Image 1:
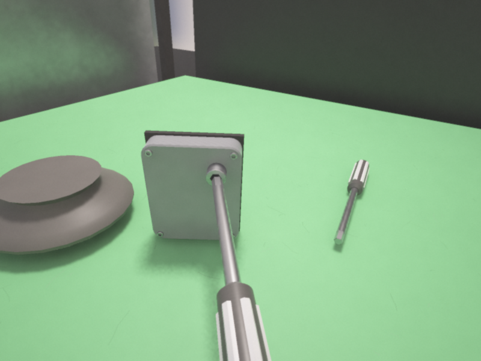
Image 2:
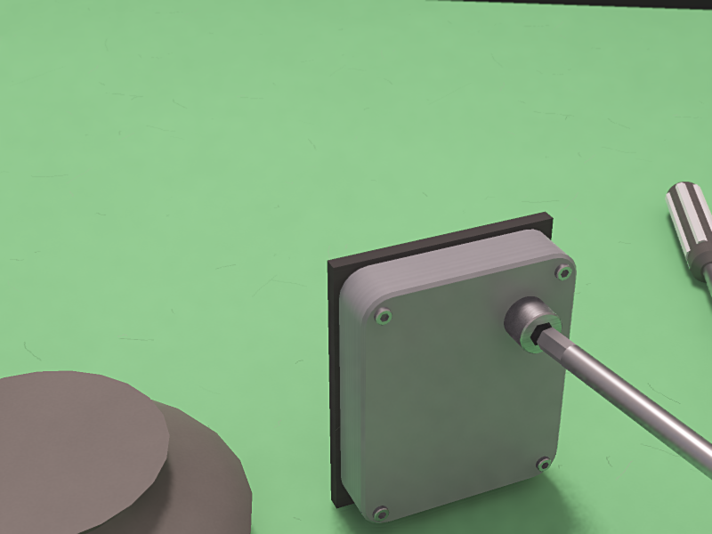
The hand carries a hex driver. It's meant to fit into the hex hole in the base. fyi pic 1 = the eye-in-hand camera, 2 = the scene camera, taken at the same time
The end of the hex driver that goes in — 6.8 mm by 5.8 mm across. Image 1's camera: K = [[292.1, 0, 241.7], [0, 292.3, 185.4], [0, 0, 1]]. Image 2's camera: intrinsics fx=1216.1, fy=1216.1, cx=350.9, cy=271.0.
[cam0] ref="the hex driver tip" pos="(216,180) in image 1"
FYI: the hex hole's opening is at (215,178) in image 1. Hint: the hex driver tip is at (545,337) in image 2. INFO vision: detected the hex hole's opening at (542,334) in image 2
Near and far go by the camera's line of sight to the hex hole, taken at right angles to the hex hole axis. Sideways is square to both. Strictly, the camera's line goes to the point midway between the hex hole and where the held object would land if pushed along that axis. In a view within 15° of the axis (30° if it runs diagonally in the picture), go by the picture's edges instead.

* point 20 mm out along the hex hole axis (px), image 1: (213,196)
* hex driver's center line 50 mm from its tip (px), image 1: (225,235)
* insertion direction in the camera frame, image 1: [0.00, -0.53, 0.85]
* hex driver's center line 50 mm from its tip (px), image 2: (683,440)
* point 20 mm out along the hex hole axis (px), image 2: (583,375)
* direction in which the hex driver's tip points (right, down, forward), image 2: [-0.54, -0.45, 0.72]
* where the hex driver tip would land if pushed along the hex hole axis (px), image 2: (544,336)
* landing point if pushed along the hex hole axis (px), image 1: (217,180)
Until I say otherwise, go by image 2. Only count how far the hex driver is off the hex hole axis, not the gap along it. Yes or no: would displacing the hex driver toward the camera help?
Yes
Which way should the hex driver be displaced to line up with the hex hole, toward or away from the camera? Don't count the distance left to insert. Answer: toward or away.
toward
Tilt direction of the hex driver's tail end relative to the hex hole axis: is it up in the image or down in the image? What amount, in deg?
up, 6°
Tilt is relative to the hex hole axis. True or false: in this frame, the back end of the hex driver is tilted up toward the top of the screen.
True
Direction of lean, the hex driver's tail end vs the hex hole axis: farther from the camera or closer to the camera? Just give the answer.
farther
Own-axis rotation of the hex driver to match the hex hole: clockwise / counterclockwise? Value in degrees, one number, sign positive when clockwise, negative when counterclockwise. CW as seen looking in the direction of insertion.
1
